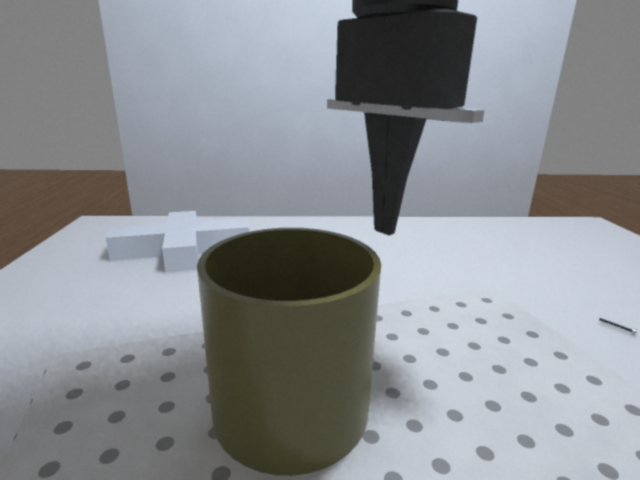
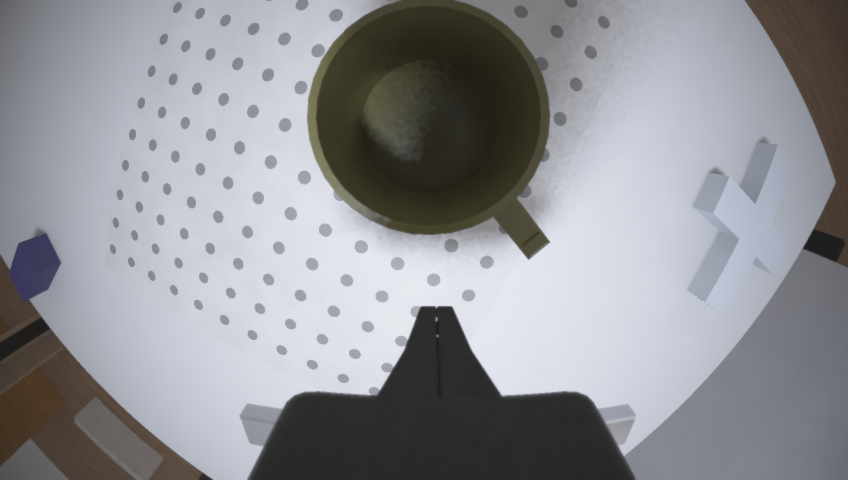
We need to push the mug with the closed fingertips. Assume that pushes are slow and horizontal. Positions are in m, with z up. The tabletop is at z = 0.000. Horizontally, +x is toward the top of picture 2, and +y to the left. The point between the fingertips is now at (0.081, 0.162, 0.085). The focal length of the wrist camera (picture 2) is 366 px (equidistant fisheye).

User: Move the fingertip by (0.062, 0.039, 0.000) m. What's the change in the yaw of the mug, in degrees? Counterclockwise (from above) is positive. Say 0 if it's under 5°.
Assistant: -29

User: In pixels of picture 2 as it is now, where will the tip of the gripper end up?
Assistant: (332, 154)

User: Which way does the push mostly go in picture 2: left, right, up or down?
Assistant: up
